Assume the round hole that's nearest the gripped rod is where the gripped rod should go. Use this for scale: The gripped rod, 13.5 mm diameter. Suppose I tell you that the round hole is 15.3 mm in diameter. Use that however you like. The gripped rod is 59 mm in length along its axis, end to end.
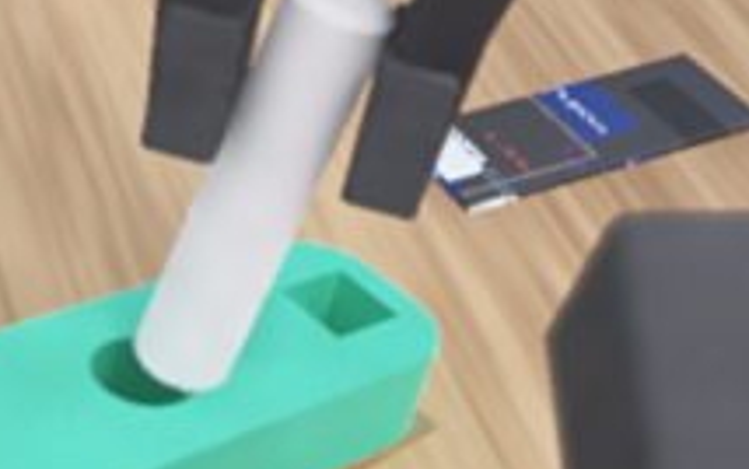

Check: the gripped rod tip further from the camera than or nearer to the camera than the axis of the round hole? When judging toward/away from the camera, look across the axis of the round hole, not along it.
further
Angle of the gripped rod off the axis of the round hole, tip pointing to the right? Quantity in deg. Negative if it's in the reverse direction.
-8.4
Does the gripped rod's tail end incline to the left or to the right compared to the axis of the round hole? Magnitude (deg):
right, 8.4°
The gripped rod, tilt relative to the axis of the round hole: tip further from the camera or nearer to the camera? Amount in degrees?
further, 0.9°
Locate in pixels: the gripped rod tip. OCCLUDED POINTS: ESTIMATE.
[178, 363]
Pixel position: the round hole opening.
[144, 371]
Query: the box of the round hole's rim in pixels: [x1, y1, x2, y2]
[89, 337, 198, 407]
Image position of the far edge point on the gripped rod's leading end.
[183, 341]
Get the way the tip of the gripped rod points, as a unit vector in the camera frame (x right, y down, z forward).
[-0.31, 0.73, 0.61]
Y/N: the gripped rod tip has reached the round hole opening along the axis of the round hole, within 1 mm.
yes
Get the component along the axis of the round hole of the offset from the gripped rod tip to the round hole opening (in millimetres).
0.9 mm
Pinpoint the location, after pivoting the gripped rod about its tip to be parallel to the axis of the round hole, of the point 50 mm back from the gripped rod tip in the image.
[257, 36]
